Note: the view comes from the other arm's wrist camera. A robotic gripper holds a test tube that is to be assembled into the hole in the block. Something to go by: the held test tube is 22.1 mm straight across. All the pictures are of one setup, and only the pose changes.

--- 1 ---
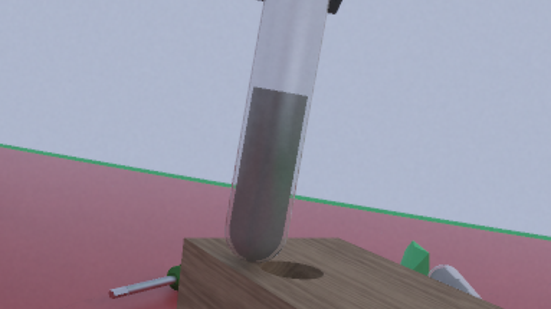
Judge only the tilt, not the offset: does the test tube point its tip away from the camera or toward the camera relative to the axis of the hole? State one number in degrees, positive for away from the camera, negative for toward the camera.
-0.7

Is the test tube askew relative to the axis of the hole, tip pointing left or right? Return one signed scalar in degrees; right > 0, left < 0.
-2.5

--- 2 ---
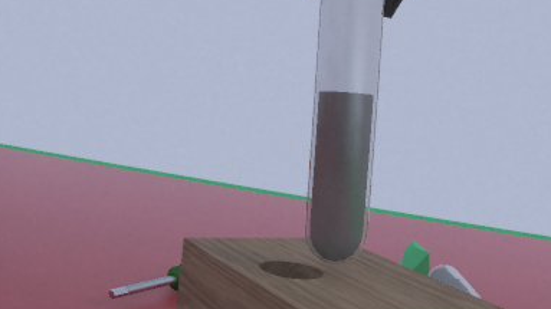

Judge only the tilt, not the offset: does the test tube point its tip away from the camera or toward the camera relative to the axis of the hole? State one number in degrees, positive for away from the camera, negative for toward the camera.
1.2

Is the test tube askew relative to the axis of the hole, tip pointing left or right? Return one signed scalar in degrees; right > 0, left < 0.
3.8

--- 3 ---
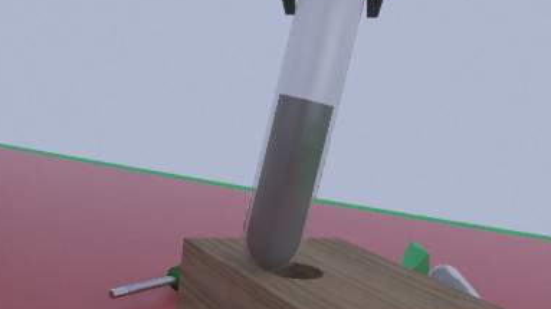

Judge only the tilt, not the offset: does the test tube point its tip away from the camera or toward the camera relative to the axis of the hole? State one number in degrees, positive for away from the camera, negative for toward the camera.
-0.8

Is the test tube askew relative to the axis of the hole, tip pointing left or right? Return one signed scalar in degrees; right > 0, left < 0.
-6.1

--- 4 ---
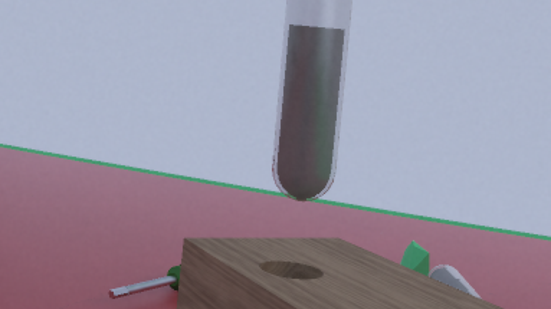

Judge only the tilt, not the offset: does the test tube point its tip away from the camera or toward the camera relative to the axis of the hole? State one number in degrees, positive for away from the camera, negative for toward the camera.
3.7

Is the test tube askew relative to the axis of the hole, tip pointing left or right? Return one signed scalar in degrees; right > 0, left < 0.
2.3

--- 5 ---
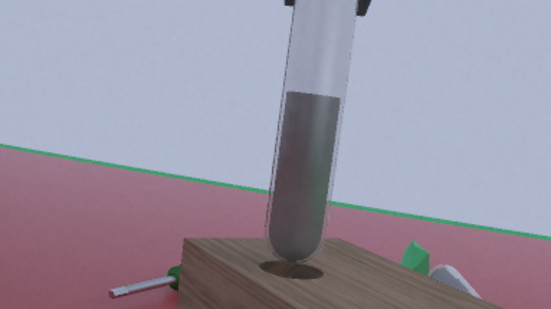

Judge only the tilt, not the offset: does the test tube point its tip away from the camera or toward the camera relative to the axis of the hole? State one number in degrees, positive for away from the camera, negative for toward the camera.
0.0

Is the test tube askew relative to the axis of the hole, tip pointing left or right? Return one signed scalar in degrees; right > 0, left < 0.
0.0

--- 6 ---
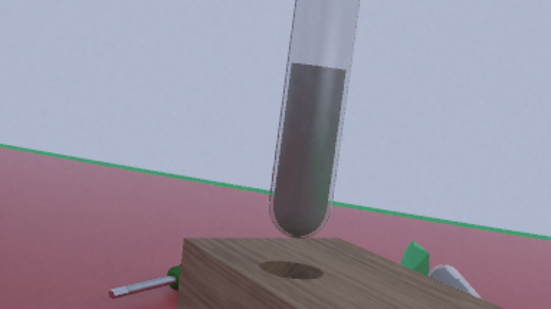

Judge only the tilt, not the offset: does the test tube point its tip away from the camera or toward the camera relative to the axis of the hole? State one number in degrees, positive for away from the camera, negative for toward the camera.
0.0

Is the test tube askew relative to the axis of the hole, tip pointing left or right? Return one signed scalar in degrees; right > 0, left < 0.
0.0

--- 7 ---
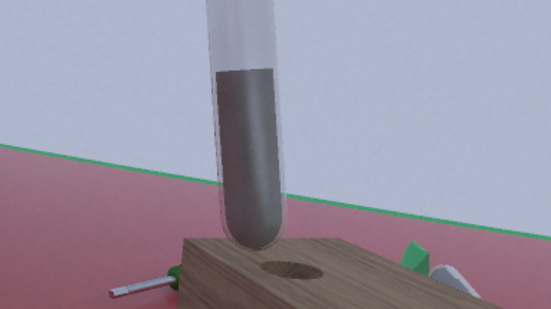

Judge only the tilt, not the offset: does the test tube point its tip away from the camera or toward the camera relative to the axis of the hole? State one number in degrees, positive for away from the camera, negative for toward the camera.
0.2

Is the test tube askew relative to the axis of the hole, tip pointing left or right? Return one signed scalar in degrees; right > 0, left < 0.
11.0
